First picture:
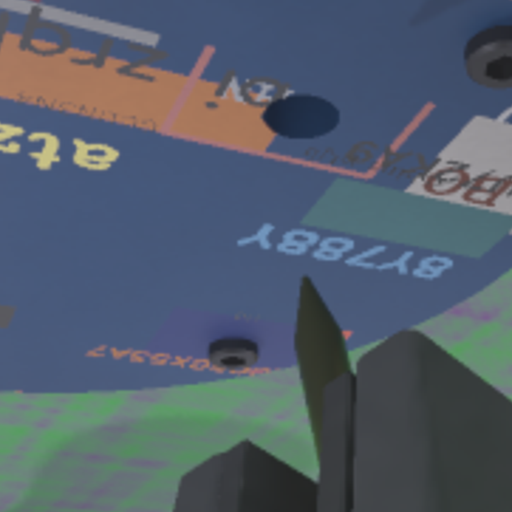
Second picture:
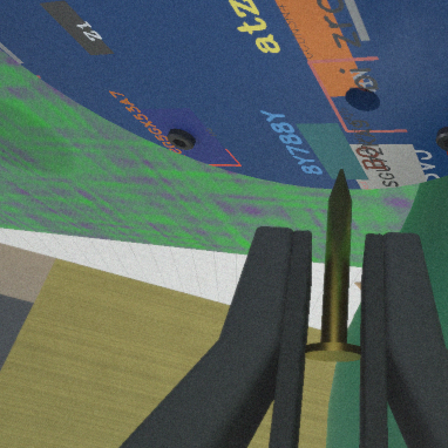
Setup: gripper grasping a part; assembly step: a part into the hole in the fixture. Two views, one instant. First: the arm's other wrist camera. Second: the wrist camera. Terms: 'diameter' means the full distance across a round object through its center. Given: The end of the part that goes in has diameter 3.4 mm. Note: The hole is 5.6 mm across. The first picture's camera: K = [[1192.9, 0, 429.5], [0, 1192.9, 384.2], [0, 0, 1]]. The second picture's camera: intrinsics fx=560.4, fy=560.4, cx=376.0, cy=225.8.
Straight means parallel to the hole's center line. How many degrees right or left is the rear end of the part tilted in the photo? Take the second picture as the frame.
11° right.
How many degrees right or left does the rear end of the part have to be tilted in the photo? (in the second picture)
11° left.
